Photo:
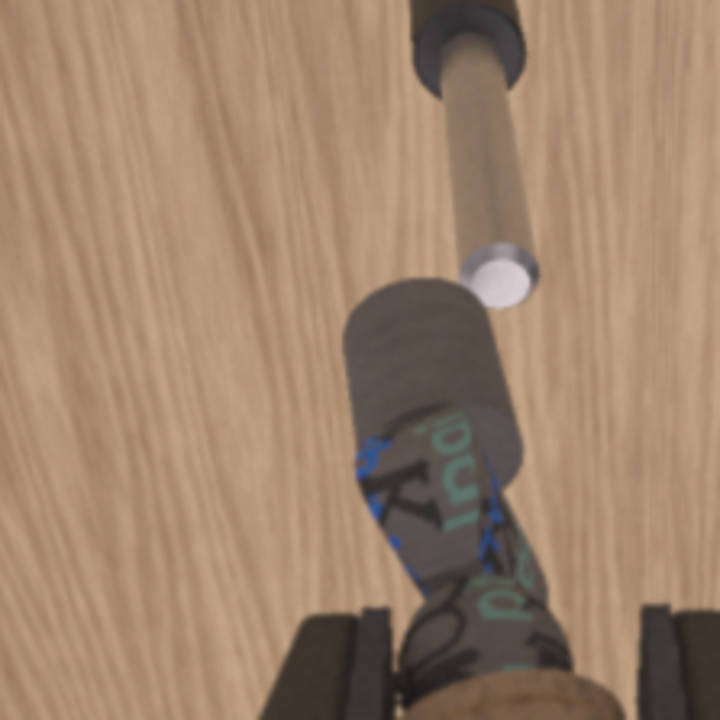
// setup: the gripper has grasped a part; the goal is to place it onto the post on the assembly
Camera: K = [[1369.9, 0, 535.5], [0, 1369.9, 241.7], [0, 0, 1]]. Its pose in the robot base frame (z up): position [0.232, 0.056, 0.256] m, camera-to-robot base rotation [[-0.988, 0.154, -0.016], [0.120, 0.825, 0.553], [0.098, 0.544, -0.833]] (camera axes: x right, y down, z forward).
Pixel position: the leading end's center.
[416, 333]
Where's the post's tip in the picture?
[500, 284]
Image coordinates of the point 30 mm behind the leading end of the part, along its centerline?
[473, 614]
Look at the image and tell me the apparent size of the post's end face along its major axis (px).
58 px
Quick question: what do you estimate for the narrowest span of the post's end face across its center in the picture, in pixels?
47 px
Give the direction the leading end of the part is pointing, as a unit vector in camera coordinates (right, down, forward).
[-0.20, -0.59, 0.78]
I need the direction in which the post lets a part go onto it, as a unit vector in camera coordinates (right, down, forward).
[-0.10, -0.54, 0.83]
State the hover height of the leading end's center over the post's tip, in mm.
5.4 mm
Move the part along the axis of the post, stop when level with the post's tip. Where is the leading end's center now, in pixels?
[415, 297]
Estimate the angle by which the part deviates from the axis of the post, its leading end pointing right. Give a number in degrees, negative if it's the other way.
-6
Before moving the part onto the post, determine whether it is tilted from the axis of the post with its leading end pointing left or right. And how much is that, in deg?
left, 6 degrees
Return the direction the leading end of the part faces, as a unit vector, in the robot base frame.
[0.09, -0.08, -0.99]
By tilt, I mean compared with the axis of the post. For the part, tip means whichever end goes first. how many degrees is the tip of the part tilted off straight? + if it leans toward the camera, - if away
+4°
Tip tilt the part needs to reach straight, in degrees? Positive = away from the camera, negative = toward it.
+4°
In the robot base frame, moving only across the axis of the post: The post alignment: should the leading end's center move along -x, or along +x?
-x
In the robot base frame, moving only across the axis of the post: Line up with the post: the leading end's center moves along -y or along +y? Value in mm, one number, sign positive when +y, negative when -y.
0.0
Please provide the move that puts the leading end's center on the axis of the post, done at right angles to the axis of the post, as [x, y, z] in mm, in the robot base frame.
[-7.7, 0.0, 0.0]
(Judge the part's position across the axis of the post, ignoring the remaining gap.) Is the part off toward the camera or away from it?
away
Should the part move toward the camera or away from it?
toward
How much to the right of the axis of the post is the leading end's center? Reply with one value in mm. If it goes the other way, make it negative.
-7.7
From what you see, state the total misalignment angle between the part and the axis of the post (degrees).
7 degrees
